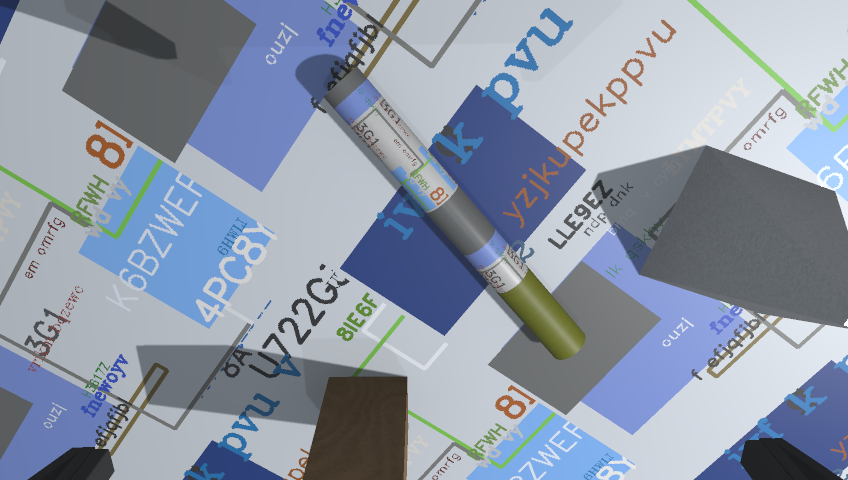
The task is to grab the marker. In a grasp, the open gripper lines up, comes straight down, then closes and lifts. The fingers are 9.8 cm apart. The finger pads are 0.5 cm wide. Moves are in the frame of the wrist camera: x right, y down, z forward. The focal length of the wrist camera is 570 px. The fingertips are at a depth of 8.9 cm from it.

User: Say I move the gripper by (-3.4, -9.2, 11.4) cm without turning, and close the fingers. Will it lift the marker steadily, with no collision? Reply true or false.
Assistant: false
